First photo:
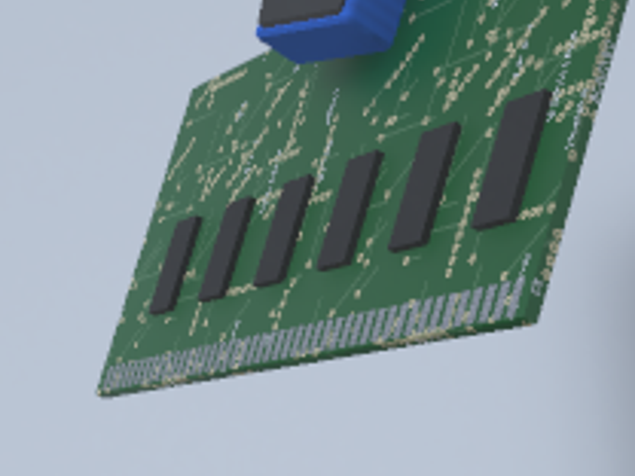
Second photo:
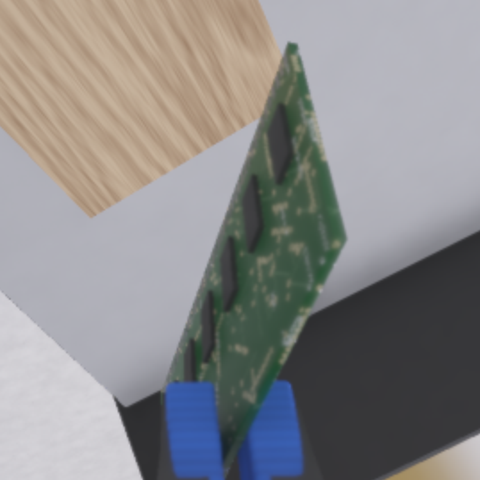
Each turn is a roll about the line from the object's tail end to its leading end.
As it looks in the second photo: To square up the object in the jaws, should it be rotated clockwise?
no
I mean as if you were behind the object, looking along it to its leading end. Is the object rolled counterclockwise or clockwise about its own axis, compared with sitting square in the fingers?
clockwise
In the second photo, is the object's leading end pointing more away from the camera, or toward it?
away
